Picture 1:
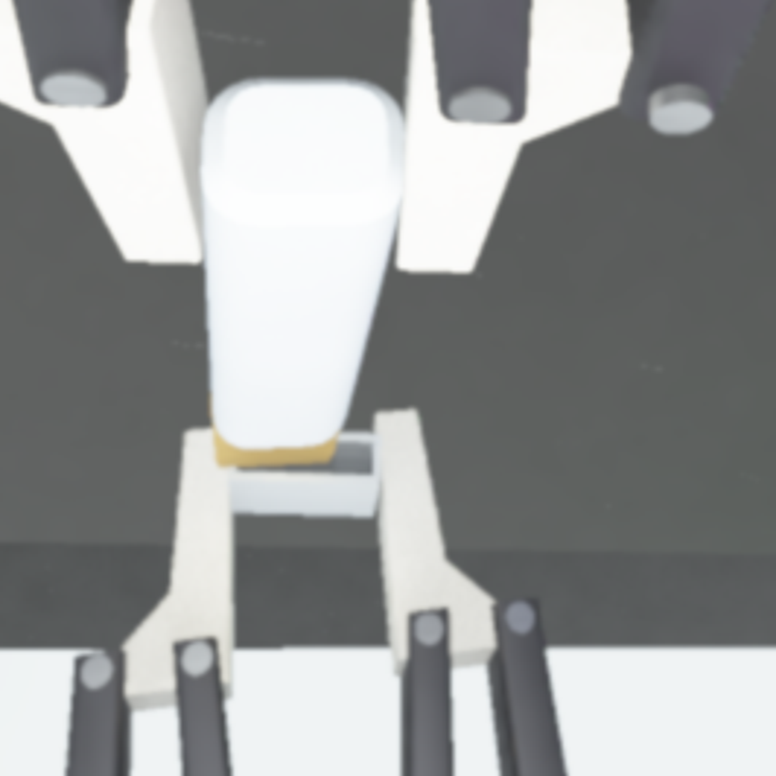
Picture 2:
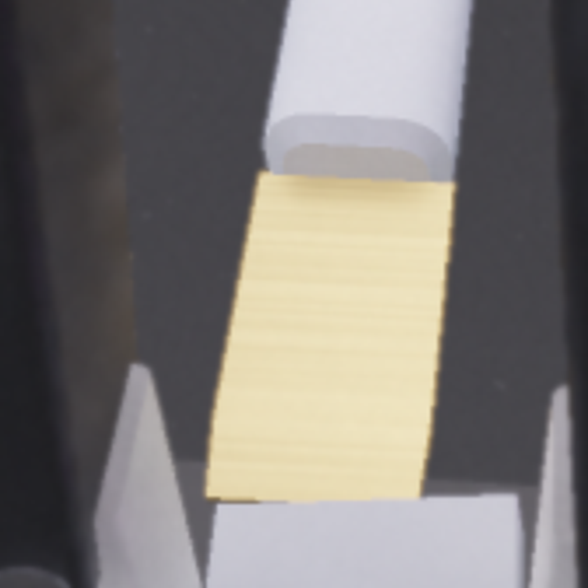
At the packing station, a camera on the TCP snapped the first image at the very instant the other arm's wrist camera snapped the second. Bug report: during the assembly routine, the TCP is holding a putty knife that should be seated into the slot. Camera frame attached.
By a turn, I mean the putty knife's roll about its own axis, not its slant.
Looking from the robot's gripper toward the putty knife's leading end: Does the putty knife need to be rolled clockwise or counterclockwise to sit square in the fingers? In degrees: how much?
5 degrees clockwise
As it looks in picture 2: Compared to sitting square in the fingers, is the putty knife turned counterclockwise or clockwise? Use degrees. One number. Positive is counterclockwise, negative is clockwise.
-5
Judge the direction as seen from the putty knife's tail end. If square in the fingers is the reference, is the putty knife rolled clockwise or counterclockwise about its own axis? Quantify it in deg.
5 degrees counterclockwise
